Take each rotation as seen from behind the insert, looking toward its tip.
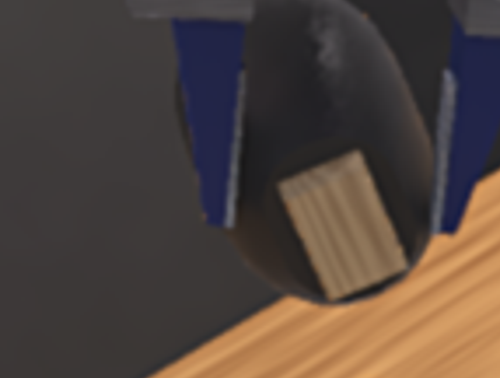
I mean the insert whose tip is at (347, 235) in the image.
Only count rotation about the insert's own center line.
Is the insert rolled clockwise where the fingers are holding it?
yes

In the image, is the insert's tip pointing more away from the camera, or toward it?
toward
